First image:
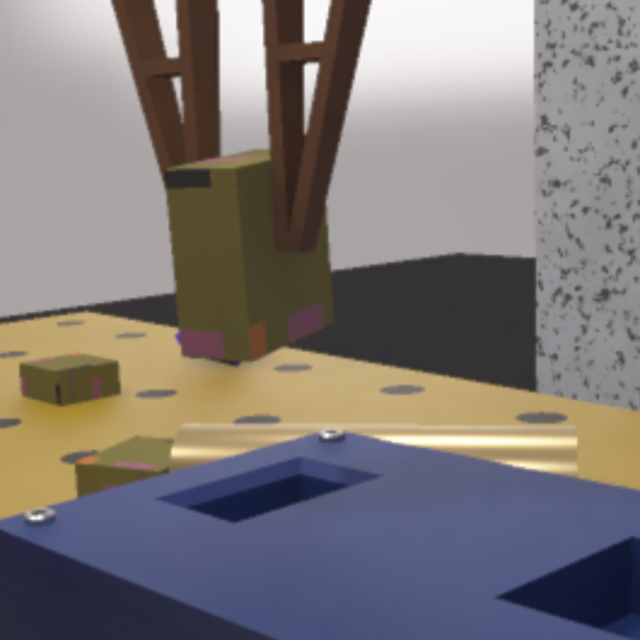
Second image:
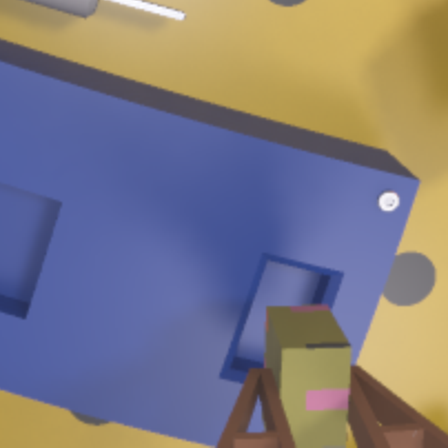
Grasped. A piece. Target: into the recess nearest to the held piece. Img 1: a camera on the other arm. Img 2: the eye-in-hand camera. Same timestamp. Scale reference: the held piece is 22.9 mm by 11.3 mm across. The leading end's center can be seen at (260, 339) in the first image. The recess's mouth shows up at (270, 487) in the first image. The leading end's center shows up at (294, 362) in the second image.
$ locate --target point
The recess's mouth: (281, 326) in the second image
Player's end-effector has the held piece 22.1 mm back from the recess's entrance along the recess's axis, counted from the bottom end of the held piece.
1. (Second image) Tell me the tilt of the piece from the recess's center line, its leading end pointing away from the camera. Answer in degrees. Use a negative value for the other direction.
4
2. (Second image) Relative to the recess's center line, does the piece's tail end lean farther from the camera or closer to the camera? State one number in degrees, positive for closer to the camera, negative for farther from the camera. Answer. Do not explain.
4
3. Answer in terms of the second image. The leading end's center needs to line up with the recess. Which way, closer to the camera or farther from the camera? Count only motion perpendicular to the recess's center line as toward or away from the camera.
farther
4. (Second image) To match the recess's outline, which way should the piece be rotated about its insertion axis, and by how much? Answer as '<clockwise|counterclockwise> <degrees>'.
clockwise 16
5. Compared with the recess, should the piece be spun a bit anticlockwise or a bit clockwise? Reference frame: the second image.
clockwise
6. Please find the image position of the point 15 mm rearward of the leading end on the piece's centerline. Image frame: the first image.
(252, 235)
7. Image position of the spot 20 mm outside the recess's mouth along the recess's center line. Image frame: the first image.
(263, 352)
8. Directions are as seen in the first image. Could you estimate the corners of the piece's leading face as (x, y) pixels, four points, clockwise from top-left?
(181, 357), (268, 319), (334, 323), (251, 363)
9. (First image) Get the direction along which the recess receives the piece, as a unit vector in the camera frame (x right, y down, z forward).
[0.06, 0.98, 0.19]
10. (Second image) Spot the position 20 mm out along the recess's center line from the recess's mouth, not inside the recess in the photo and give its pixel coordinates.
(294, 363)
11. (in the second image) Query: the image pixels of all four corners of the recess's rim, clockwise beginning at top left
(268, 263), (332, 279), (293, 386), (230, 372)
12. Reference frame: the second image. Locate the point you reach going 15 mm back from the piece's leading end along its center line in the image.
(305, 390)
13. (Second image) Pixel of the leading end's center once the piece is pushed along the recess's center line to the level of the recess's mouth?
(279, 321)
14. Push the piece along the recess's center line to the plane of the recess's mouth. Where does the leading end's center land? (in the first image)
(268, 489)
